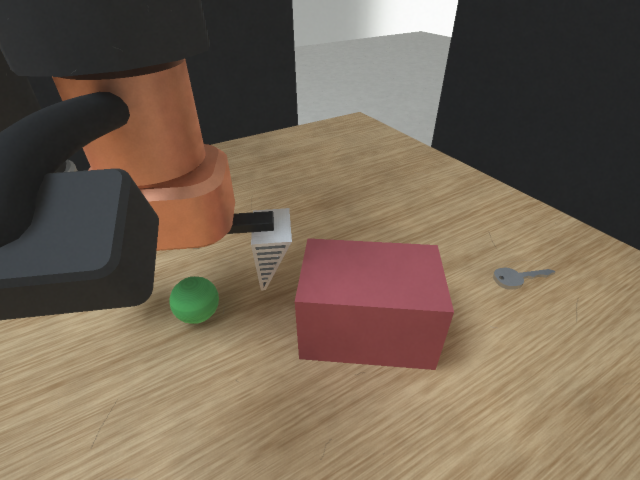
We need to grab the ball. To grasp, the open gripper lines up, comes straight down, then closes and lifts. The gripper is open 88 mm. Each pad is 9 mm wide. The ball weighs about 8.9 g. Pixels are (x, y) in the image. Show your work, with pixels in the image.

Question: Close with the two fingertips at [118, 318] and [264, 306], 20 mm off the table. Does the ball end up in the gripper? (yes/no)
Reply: Way in: clear.
The fingers overlap it by 7 mm from their tips.
They only catch its edge, so the first finger pushes it aside.
Answer: no
